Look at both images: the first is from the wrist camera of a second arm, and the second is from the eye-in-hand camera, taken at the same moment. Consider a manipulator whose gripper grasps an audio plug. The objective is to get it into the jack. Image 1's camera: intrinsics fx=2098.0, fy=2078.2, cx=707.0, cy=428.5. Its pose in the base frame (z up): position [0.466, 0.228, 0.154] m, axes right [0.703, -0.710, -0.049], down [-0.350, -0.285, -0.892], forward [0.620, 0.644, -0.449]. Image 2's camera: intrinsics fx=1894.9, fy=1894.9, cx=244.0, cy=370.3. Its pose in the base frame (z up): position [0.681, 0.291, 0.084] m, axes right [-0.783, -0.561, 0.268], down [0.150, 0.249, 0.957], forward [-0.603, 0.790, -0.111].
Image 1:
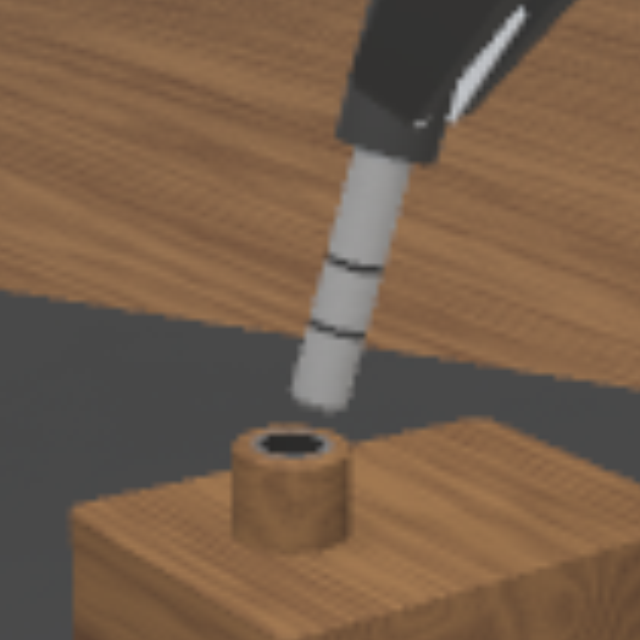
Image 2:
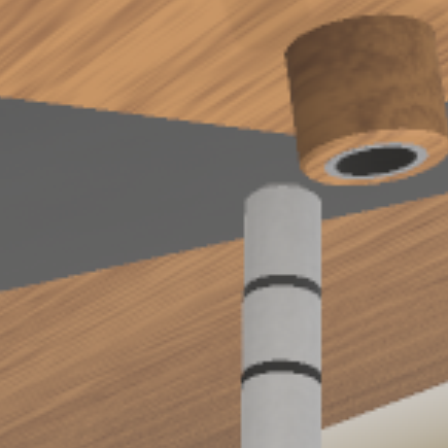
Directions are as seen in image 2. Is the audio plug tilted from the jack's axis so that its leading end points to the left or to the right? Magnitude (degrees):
Right, 6°
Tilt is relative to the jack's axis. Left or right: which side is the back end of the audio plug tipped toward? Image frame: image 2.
Left
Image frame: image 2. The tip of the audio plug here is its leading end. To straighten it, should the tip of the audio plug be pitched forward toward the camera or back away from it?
The tip should be pitched forward toward the camera.
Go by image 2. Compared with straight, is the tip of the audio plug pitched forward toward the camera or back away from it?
The tip is pitched back away from the camera.
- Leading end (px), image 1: (316, 405)
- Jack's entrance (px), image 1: (292, 444)
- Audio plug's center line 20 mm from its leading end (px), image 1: (362, 236)
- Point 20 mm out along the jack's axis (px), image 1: (296, 266)
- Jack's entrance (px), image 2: (375, 161)
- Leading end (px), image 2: (283, 194)
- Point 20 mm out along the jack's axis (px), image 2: (408, 394)
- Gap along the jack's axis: 1.9 mm
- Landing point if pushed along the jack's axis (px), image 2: (280, 172)
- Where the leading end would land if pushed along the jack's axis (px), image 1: (316, 421)
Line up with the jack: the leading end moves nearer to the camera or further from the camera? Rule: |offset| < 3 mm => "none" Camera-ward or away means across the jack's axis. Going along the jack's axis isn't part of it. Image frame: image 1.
Nearer
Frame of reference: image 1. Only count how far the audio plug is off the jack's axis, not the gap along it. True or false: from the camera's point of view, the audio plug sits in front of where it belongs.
False
